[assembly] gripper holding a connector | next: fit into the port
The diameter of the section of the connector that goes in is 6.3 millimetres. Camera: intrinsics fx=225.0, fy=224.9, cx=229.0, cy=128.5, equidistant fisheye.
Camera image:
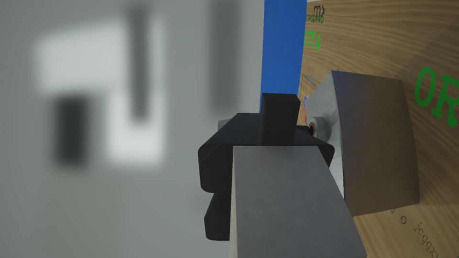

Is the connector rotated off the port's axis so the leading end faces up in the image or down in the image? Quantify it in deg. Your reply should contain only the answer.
2.3° down

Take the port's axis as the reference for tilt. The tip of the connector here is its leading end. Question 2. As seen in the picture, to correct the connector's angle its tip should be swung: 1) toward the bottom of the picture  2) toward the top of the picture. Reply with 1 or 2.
2

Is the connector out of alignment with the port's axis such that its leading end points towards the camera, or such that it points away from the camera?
Towards

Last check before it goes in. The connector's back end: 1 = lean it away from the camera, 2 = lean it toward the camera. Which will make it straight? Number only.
2
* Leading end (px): [308, 130]
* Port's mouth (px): [311, 131]
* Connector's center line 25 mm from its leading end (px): [267, 128]
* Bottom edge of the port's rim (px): [311, 136]
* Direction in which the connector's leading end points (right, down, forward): [0.99, 0.05, -0.09]
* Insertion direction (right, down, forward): [1.00, 0.01, 0.02]
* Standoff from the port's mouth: 2 mm
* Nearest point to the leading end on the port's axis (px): [308, 131]
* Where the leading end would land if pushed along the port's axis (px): [311, 131]
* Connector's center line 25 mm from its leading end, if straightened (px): [268, 130]
